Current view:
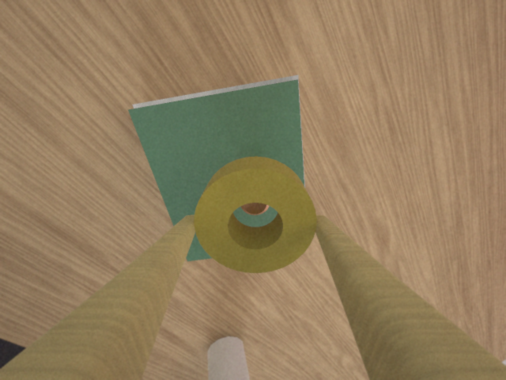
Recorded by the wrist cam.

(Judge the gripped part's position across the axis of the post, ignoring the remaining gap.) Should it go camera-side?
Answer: No.
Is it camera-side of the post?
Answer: Yes.
